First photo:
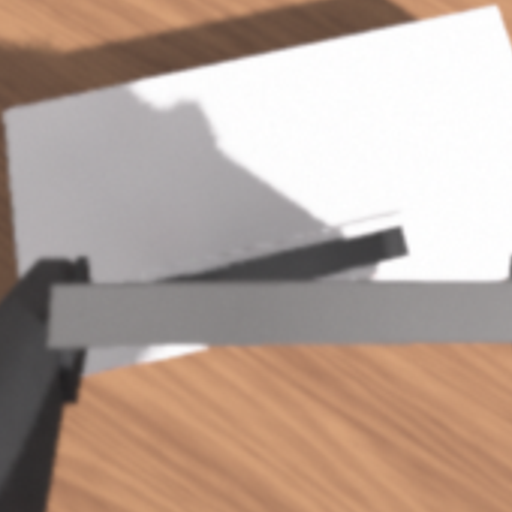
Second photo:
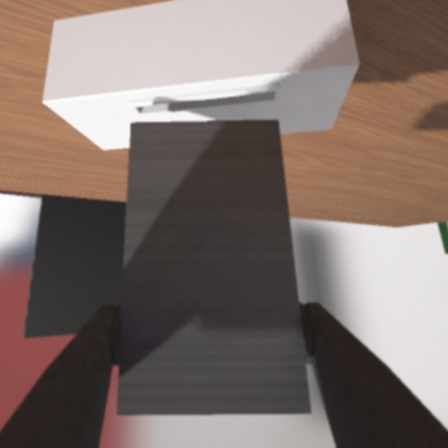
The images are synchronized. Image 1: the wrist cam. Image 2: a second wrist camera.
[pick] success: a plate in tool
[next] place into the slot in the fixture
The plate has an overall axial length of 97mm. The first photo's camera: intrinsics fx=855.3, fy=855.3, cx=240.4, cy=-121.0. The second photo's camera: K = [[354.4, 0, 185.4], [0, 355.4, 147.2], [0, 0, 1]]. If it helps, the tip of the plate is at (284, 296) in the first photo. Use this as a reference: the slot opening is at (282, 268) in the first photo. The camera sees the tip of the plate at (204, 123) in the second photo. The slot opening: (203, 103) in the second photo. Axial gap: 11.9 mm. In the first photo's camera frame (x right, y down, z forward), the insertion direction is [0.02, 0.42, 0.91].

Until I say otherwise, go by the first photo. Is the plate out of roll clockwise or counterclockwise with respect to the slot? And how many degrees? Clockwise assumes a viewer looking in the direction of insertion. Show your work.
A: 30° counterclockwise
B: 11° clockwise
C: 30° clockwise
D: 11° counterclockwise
Across its tip, its midline runs from (284, 280) to (285, 313)
Matched to the slot, that would run from (281, 280) to (288, 312)
So it's rolled about 11° clockwise
So: B
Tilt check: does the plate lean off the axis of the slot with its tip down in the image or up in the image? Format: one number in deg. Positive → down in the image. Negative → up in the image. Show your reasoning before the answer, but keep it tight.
Tip at (284, 296)
50 mm back along its center line: (293, 302)
If it were straight, that would be at (293, 302)
The difference has a component of 0.0 px down in the image
At about 6.86 px/mm, that's 0.0 / 6.86 = 0.0 mm
Its back end leans asin(0.0 / 50) = 0° that way
So: 0
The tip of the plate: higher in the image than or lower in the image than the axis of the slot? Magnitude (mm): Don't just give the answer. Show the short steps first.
Tip at (284, 296), slot at (282, 268)
Gap along the axis ≈ 11.9 mm
Pushed straight in, it lands at (283, 295)
Its miss has a component of 26.8 px down in the image
Scale that way ≈ 4.81 px/mm
Offset = 26.8 / 4.81 = 5.6 mm
So: Lower, 5.6 mm
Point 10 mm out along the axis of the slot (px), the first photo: (283, 268)
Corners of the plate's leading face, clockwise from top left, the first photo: (149, 281), (420, 278), (423, 311), (147, 314)
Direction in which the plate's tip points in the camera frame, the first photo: [0.02, 0.42, 0.91]
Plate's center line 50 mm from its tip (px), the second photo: (208, 252)
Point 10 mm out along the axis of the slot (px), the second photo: (203, 124)
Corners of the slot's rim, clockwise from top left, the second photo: (134, 107), (274, 91), (274, 99), (139, 114)
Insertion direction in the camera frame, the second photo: [-0.01, -0.94, 0.35]
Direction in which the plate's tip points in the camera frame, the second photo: [-0.01, -0.94, 0.35]
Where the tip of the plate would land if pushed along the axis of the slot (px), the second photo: (203, 97)
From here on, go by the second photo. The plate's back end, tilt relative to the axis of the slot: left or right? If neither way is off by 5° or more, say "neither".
neither
